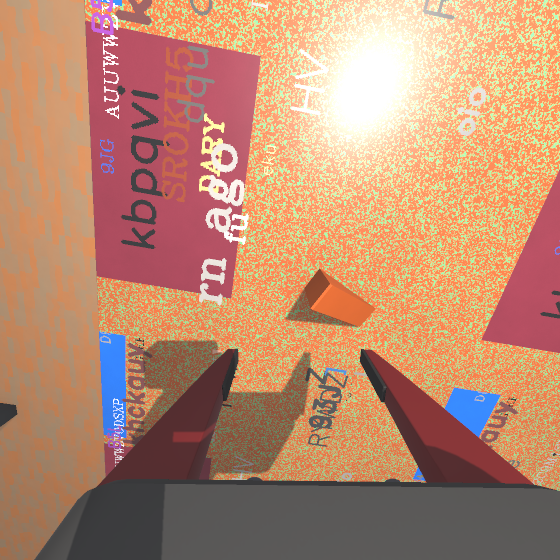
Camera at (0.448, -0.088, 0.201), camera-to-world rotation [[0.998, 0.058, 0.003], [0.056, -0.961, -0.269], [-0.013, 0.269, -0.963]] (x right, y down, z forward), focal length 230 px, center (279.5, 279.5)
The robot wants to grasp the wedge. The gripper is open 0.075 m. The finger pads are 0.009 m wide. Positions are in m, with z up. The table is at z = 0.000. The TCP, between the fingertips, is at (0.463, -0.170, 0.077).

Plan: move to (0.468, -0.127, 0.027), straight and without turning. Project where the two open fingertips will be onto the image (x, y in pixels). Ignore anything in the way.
(257, 269) and (354, 269)

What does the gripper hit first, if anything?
Nothing

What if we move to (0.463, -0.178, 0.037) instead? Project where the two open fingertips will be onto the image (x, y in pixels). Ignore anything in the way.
(247, 334) and (342, 335)

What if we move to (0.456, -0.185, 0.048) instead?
(235, 350) and (335, 350)

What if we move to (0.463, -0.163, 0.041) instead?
(247, 319) and (346, 320)

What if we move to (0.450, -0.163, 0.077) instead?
(217, 344) and (340, 344)
